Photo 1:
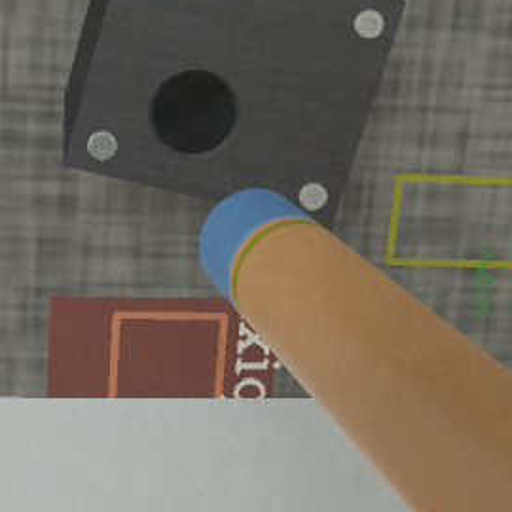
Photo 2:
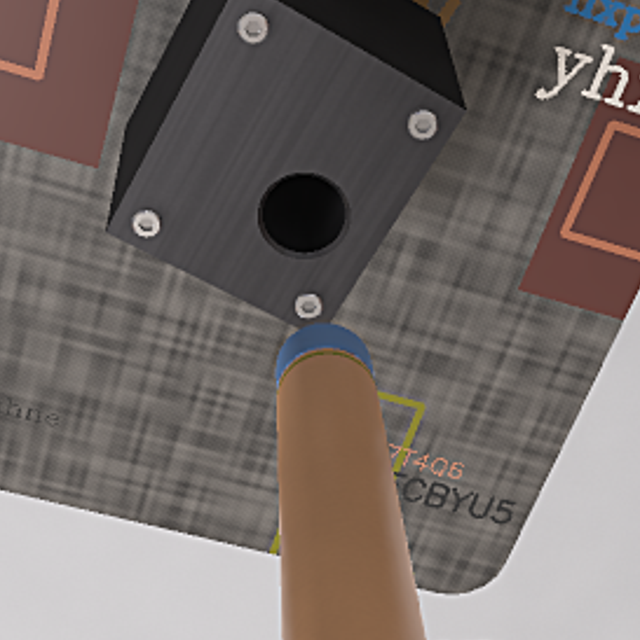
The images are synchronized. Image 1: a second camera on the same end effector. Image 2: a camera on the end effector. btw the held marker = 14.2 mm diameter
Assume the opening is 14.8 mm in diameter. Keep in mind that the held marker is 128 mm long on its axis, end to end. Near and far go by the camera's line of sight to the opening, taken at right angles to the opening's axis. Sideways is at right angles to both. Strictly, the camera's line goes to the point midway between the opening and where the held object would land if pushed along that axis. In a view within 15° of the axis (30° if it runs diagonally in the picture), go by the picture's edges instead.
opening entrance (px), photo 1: (194, 115)
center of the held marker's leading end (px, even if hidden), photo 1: (249, 239)
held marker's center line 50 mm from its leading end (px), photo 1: (446, 426)
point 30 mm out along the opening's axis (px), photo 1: (216, 168)
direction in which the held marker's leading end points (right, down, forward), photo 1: [-0.31, -0.20, 0.93]
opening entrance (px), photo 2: (304, 216)
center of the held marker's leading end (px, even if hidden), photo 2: (323, 367)
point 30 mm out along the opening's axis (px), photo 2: (307, 295)
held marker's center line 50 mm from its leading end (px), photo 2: (338, 501)
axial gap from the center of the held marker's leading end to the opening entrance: 54.5 mm
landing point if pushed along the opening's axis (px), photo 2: (314, 213)
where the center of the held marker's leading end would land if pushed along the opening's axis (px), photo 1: (200, 124)
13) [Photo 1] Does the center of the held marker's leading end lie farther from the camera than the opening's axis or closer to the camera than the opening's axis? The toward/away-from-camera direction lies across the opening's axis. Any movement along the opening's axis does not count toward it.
farther
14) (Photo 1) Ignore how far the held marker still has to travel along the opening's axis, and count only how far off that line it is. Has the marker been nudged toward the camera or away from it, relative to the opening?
Away from it
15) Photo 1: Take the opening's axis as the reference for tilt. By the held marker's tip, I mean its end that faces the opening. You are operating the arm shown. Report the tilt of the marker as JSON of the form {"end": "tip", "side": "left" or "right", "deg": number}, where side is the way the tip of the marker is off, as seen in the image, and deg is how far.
{"end": "tip", "side": "left", "deg": 11}
